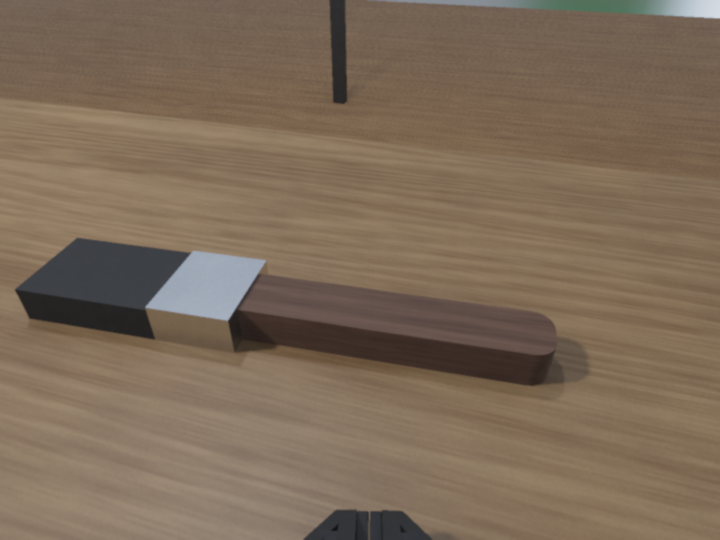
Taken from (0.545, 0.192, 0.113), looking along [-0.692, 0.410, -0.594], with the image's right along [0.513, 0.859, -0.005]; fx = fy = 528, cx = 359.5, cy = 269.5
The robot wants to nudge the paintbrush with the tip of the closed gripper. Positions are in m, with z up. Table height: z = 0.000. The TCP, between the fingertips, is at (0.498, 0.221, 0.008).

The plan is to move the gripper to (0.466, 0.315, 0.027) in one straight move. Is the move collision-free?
Yes.

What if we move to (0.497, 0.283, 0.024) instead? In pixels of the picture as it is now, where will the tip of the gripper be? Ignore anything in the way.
(592, 354)

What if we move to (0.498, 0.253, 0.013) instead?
(491, 440)
